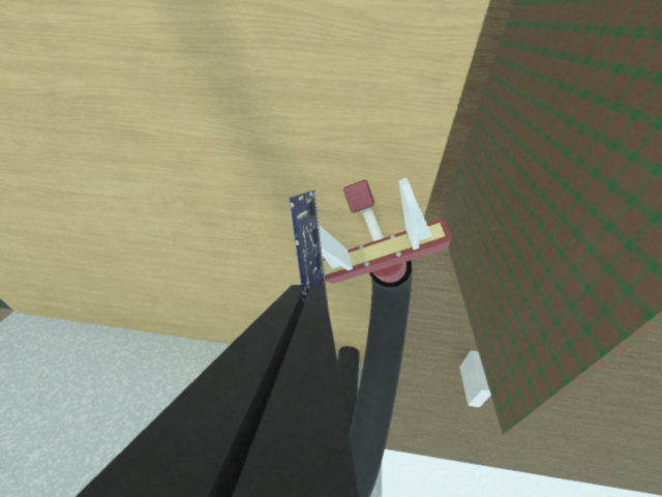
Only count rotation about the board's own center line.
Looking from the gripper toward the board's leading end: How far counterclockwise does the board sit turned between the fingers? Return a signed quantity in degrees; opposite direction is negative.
7

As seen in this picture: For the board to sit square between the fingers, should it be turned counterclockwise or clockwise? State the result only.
Clockwise

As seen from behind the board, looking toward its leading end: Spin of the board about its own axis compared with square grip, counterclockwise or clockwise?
Counterclockwise
